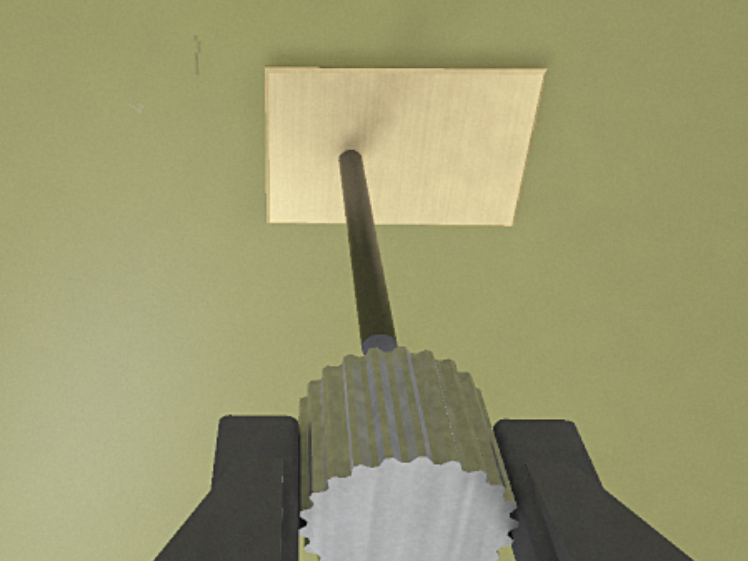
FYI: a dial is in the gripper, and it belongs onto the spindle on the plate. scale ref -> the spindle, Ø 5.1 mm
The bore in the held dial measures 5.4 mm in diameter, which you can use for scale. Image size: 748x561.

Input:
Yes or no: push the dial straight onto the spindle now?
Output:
Yes. It's lined up and straight, so slide it straight on.
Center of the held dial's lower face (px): (389, 414)
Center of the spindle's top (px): (379, 347)
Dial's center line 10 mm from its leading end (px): (400, 486)
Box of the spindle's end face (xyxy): [361, 334, 397, 360]
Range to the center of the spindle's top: 9.7 cm
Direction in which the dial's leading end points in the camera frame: [0.03, -0.49, 0.87]
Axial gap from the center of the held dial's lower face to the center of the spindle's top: 11.4 mm
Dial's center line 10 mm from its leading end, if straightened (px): (401, 486)
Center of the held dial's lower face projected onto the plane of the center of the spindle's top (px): (379, 348)
